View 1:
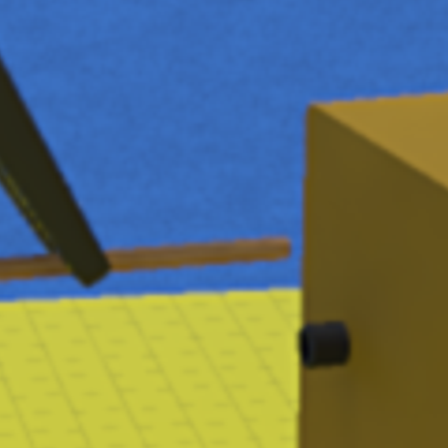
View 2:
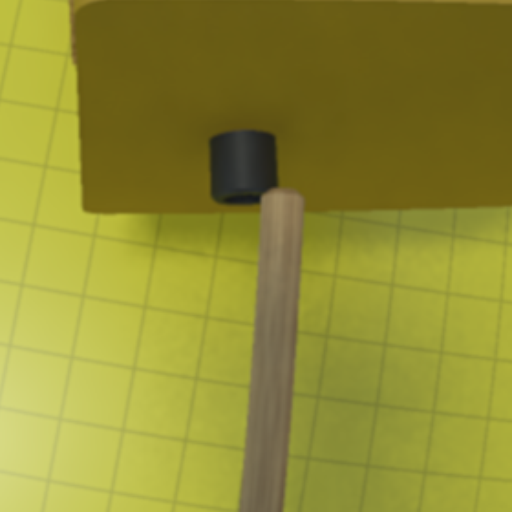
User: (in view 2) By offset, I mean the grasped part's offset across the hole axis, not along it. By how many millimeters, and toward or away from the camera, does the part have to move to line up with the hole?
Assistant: 18 mm away from the camera.
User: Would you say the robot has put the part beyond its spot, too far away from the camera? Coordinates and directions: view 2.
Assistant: No
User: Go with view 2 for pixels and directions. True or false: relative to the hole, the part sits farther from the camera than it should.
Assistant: False
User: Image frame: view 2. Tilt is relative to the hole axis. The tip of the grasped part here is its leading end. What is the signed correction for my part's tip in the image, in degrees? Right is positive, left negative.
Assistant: -6°
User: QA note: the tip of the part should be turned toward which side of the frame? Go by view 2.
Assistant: Left
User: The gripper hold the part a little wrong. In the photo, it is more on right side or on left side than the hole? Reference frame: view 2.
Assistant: Right side
